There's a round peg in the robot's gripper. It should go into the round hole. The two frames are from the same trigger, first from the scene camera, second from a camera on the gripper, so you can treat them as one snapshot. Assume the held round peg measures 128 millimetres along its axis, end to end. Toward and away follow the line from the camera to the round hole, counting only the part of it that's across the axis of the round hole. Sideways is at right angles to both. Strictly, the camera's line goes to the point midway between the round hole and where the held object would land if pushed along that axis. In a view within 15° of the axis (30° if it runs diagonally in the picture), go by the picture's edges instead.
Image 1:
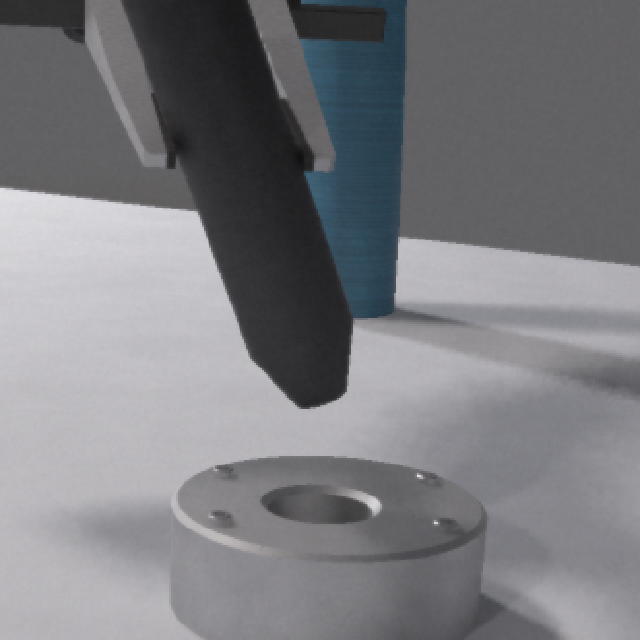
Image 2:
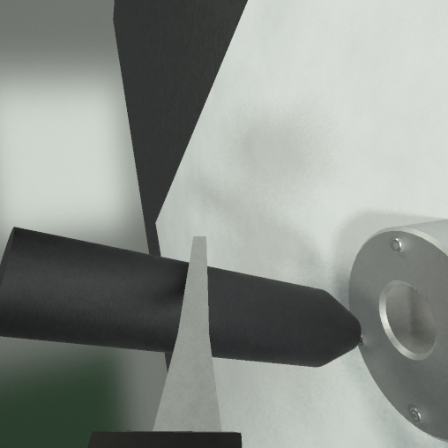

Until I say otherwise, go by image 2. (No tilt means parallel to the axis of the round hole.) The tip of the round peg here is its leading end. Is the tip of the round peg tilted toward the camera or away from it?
away
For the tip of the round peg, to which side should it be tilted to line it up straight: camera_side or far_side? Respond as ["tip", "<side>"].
["tip", "camera_side"]
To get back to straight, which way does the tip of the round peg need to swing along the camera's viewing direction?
Toward the camera
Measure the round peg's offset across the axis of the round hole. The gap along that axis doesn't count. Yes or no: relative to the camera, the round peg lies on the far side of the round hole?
No
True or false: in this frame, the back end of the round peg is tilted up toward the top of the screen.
True
